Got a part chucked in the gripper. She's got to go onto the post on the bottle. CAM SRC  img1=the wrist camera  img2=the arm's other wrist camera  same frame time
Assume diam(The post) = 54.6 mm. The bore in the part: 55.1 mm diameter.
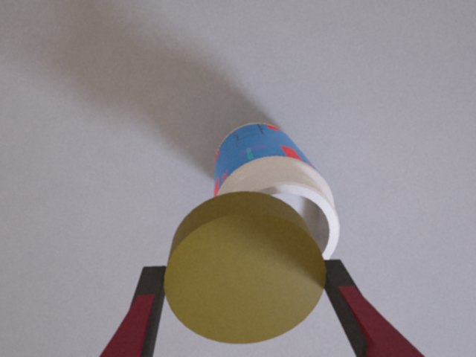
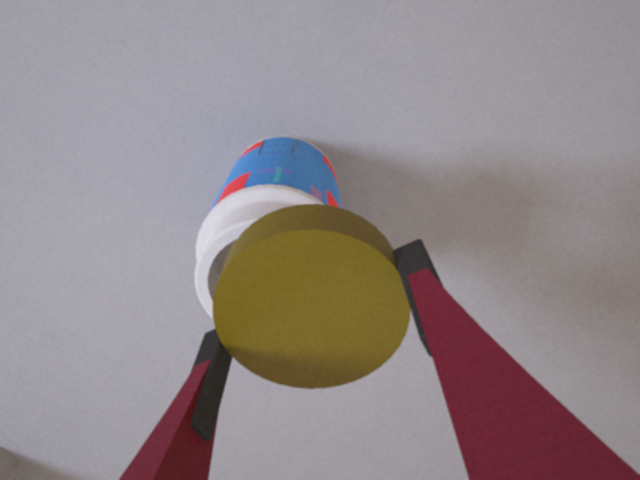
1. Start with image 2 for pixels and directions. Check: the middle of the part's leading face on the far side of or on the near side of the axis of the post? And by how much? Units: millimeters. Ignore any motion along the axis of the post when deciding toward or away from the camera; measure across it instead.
Near side, 10.6 mm

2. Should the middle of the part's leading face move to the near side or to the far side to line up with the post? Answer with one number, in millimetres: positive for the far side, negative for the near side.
10.6

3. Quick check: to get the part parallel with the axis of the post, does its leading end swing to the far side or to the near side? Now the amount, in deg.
Far side, 1°

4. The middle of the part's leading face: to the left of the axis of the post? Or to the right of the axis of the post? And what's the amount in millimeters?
Right, 15.4 mm

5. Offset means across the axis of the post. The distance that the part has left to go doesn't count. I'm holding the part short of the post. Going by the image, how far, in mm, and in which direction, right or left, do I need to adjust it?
15.4 mm, left

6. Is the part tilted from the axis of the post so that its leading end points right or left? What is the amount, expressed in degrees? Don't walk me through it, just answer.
Right, 1°
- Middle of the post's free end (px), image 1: [281, 237]
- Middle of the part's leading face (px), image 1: [242, 255]
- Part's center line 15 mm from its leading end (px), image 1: [245, 279]
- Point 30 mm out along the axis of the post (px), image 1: [296, 282]
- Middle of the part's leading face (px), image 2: [312, 284]
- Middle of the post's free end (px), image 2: [268, 286]
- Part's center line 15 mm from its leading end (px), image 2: [311, 311]
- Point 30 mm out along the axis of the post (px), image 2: [259, 341]
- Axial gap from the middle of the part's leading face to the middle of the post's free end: 12.2 mm
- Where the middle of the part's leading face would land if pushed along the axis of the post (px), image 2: [312, 265]
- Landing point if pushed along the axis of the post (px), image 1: [240, 239]
